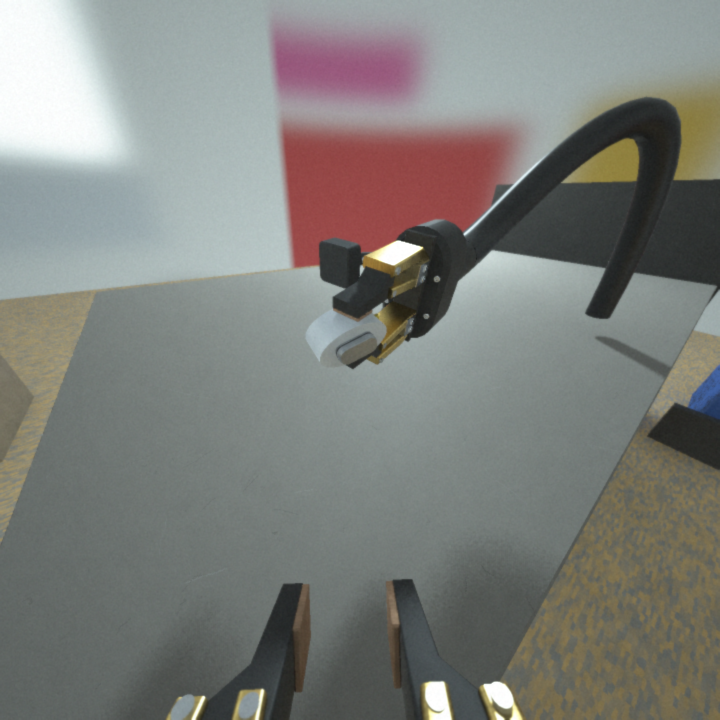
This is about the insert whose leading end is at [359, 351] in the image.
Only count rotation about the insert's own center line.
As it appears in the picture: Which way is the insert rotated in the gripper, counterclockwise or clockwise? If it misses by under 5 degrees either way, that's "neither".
counterclockwise
